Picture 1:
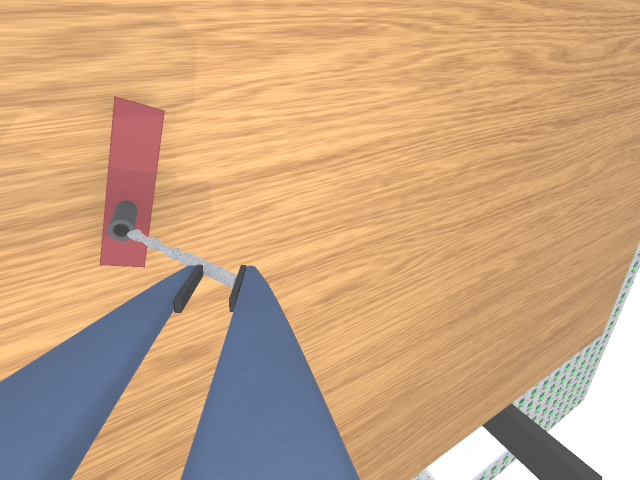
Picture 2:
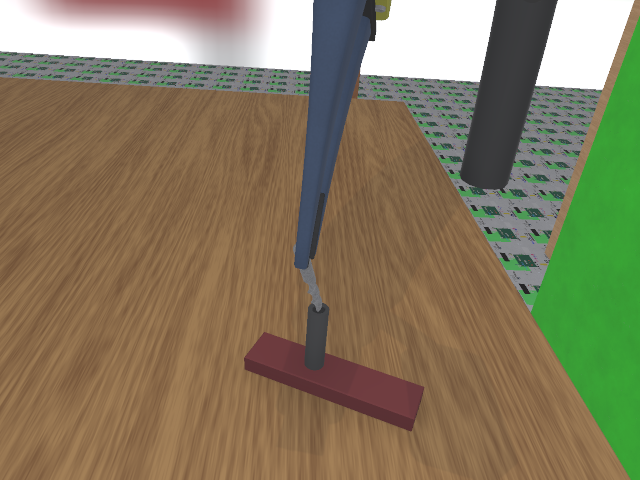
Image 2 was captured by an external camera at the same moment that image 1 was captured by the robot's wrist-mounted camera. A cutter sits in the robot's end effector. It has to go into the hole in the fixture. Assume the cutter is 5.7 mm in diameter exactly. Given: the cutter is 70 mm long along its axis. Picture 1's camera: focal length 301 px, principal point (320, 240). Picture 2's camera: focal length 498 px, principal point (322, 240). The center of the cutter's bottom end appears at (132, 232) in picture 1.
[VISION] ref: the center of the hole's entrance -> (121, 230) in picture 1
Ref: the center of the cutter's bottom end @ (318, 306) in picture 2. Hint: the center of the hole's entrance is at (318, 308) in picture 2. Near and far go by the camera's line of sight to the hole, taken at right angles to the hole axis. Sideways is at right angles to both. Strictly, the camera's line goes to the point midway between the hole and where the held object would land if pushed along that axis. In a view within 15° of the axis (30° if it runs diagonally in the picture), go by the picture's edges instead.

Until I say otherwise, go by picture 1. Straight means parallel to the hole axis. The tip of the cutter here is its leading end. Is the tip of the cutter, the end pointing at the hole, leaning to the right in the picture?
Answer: No
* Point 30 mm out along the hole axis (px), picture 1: (115, 253)
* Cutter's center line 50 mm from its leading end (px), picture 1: (202, 265)
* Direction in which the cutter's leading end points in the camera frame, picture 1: [-0.86, -0.29, 0.42]
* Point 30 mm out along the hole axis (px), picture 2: (322, 262)
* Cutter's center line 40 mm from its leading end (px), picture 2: (308, 277)
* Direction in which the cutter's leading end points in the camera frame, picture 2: [0.10, 0.45, 0.89]
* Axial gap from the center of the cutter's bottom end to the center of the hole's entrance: 6 mm
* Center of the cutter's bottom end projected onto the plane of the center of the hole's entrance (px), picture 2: (317, 314)
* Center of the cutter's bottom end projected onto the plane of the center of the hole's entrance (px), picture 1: (133, 229)
